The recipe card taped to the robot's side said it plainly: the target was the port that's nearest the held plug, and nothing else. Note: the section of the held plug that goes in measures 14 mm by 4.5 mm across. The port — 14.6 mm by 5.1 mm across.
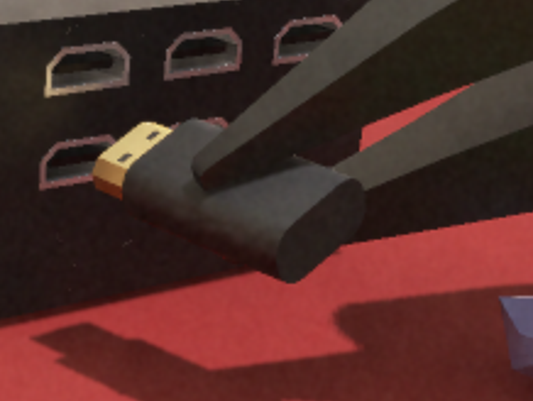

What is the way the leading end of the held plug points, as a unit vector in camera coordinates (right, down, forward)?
[-0.65, -0.40, 0.64]

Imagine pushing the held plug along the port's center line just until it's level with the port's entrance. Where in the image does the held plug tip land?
(86, 136)

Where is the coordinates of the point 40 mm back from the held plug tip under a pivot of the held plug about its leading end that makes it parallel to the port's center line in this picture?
(308, 223)

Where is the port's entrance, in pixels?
(81, 160)

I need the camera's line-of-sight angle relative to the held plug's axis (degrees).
47°

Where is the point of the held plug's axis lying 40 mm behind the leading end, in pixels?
(318, 229)

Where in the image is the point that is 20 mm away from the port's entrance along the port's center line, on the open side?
(166, 195)

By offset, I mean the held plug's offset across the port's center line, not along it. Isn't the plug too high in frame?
Yes

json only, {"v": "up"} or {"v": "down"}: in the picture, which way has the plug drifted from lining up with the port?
{"v": "up"}

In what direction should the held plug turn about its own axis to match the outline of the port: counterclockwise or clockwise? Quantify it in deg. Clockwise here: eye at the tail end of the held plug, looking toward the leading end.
clockwise, 26°

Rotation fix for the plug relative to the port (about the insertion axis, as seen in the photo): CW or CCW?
CW

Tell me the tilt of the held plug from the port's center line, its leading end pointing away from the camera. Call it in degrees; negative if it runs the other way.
-3

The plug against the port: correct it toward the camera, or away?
away

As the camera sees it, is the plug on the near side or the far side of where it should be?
the near side

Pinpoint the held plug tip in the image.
(123, 150)
